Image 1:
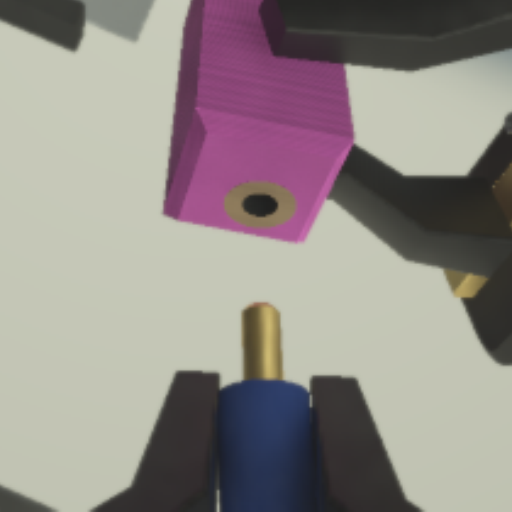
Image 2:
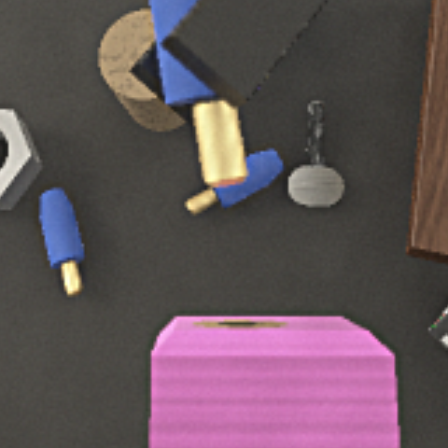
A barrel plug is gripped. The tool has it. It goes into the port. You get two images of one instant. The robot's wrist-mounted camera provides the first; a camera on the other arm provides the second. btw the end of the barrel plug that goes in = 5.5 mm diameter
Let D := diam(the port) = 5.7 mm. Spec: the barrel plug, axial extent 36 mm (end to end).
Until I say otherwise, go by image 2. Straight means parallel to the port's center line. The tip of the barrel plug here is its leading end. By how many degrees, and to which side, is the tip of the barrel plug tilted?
9.2° to the right
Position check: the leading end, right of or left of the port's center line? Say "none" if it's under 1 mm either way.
Left
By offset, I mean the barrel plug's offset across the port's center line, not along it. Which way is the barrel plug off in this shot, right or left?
It's off to the left.
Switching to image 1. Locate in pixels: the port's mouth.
(259, 205)
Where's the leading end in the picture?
(260, 307)
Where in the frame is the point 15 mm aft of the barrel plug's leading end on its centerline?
(265, 428)
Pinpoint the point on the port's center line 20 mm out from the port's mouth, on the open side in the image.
(260, 327)
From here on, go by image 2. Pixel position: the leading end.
(227, 185)
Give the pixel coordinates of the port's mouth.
(240, 324)
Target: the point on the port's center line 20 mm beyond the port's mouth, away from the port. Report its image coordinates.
(238, 154)
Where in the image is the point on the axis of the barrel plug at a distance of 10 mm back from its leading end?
(213, 104)
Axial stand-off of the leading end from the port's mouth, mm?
16.2 mm
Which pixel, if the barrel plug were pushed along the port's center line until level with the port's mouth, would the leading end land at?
(228, 324)
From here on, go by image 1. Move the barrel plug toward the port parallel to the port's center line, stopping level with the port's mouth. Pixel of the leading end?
(259, 210)
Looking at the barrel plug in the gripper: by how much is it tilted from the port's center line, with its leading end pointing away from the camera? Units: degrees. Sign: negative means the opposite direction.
-10.3
